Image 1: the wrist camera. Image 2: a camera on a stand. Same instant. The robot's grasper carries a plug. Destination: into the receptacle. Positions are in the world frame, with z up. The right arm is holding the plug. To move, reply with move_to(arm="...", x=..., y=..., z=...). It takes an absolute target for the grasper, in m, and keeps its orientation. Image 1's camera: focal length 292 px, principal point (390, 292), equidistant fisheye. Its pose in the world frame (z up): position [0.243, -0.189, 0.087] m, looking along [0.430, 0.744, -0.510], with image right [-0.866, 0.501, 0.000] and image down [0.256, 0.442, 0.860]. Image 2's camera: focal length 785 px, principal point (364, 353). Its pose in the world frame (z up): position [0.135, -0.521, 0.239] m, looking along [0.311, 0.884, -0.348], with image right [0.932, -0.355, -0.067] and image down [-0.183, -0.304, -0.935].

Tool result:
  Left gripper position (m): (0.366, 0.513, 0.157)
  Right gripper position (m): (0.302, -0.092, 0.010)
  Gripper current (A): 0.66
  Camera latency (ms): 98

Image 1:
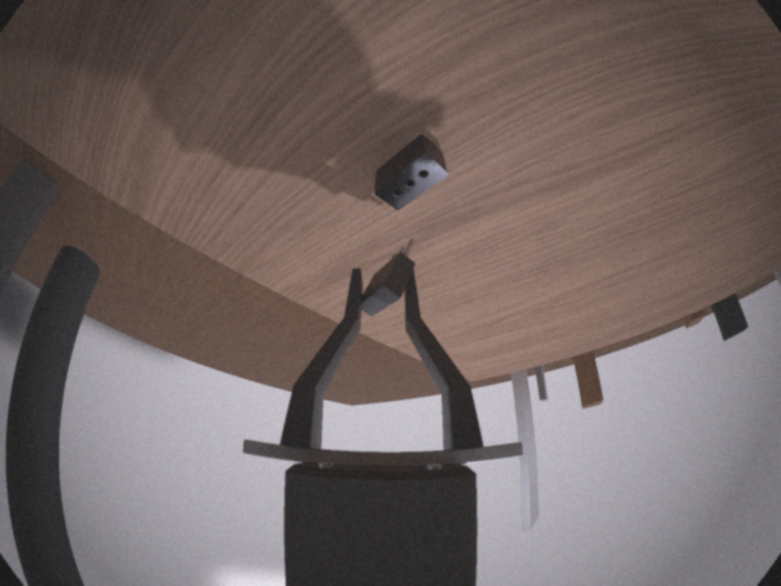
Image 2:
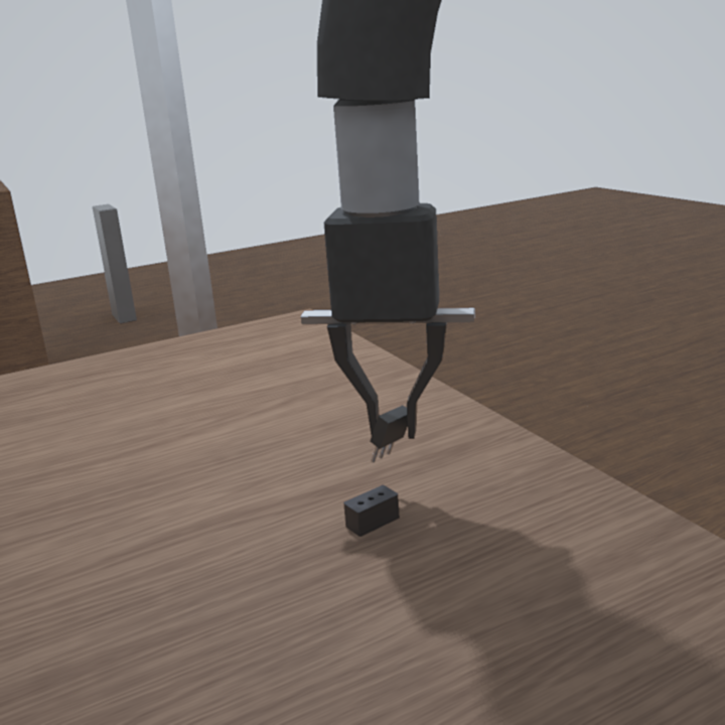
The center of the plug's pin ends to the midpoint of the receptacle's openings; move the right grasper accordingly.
move_to(arm="right", x=0.284, y=-0.119, z=-0.002)

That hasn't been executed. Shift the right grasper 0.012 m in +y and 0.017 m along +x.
move_to(arm="right", x=0.319, y=-0.080, z=0.010)
